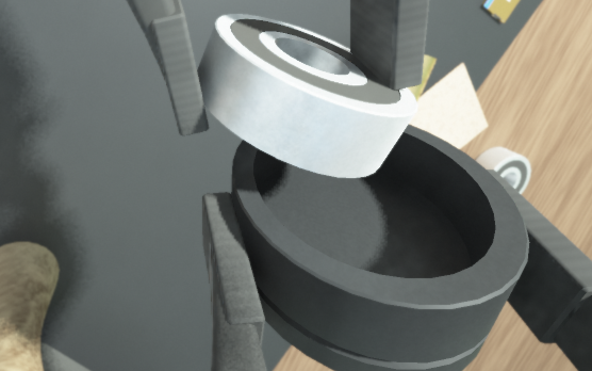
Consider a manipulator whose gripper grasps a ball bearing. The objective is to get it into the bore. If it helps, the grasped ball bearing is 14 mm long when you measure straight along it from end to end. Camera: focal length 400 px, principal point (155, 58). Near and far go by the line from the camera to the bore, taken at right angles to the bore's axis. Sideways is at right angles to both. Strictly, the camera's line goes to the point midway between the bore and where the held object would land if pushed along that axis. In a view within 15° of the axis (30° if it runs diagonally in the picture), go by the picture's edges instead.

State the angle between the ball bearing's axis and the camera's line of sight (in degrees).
67

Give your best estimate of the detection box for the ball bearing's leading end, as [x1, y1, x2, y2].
[194, 62, 380, 177]

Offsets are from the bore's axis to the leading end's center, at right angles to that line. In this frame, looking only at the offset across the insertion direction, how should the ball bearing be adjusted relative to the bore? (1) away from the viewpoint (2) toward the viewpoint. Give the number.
2

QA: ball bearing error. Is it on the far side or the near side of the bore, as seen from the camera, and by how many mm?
Far side, 6.0 mm

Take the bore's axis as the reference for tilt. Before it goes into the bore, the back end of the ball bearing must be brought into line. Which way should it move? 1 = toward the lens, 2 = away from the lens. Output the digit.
1

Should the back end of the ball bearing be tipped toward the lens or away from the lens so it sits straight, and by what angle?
Toward the lens, 11°

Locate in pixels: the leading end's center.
(283, 109)

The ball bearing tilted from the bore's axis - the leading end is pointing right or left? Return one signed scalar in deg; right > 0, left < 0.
-18

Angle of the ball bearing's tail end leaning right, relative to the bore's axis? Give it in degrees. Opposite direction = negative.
18

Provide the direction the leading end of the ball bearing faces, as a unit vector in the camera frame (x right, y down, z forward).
[-0.29, 0.87, 0.40]

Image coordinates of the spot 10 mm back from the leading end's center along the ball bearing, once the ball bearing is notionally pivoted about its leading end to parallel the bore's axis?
(287, 69)

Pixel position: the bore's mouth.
(361, 179)

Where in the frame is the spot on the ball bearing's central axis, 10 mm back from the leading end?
(303, 70)

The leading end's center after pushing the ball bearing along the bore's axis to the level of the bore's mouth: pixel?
(280, 142)
